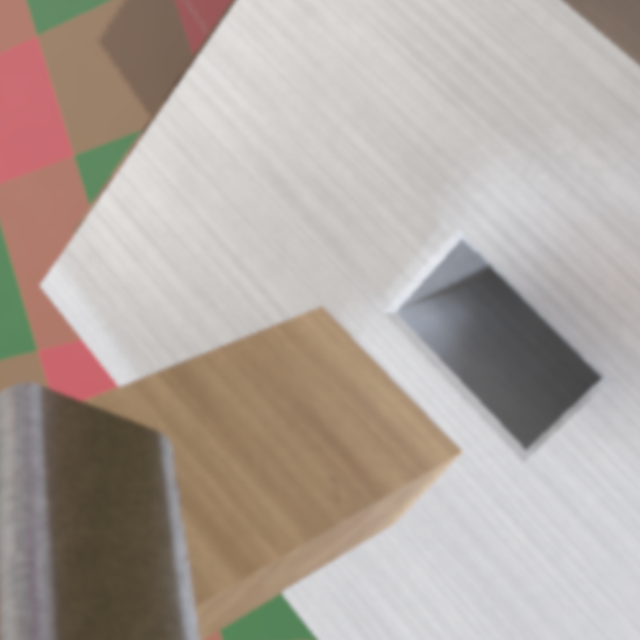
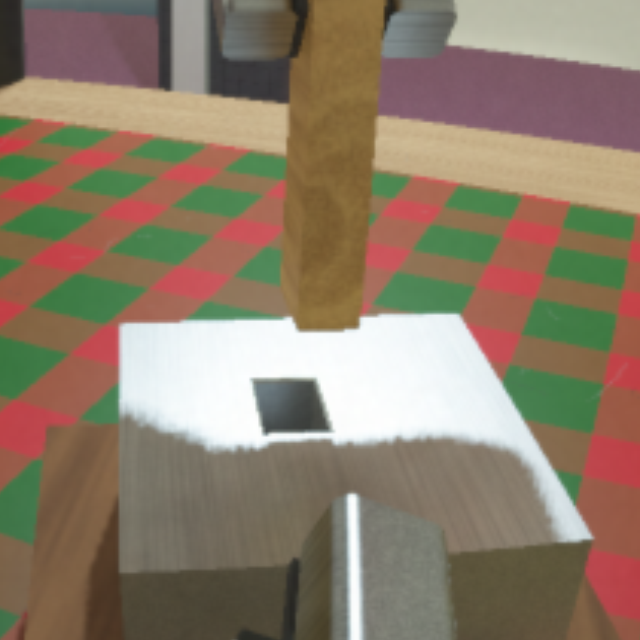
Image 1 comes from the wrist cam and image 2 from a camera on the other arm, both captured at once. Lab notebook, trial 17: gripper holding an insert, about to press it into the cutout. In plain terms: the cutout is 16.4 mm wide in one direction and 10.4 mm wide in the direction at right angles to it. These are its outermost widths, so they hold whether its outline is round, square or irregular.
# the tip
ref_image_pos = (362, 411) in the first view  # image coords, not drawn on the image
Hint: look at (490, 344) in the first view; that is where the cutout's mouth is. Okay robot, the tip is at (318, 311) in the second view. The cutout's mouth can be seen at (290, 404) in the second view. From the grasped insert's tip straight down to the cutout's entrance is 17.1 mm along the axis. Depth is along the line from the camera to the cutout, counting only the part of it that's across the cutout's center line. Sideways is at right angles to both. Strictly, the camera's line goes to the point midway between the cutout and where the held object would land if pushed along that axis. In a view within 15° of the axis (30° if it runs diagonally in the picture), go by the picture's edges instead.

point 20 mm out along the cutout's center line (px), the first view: (371, 395)
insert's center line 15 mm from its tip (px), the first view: (259, 462)
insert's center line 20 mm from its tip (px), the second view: (326, 190)
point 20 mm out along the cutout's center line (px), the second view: (295, 294)
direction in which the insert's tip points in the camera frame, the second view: [-0.03, 0.92, 0.40]
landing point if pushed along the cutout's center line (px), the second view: (312, 404)
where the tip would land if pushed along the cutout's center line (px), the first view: (463, 367)
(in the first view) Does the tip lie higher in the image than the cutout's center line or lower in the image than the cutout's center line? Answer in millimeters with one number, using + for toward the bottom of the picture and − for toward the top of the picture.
1
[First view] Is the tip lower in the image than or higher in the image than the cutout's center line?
lower
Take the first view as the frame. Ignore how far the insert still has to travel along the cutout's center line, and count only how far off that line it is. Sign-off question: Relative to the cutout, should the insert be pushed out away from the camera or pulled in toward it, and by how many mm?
In toward the camera, 4 mm
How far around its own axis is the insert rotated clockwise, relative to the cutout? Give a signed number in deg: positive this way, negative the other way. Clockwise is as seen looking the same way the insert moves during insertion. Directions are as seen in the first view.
-1
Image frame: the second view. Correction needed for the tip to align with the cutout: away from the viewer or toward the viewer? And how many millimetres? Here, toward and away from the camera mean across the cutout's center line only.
0 mm
